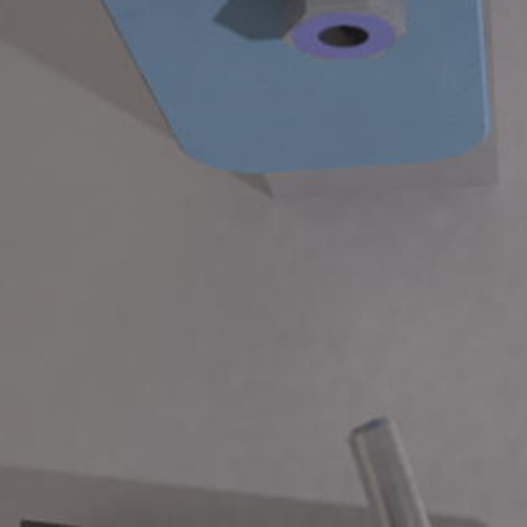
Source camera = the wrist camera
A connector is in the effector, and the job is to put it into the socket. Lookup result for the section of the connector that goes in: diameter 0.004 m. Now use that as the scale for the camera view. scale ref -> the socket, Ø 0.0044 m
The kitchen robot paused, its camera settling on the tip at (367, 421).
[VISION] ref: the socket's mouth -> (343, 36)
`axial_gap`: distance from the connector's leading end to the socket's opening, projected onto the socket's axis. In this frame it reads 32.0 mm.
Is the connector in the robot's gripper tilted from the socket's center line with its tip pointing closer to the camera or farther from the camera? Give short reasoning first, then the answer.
If it were straight, the connector would be seen about 78° from end-on
It's seen about 91° from end-on
Its tail end leans 91 - 78 = 13° farther from the camera, so its tip points closer to the camera
Answer: closer

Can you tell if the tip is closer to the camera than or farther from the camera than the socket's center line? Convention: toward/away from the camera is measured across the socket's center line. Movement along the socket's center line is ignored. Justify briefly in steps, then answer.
Tip at (367, 421), socket at (343, 36)
Gap along the axis ≈ 32.0 mm
Pushed straight in, it lands at (359, 60)
Its miss has a component of 24.7 px farther from the camera
Scale that way ≈ 5.02 px/mm
Offset = 24.7 / 5.02 = 4.9 mm
Answer: farther

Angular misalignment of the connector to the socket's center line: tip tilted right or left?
left

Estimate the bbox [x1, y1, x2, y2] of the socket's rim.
[317, 24, 369, 47]

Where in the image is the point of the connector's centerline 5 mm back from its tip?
(388, 482)

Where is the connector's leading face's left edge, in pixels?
(351, 428)

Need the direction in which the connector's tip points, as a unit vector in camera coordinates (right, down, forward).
[-0.35, -0.92, 0.18]
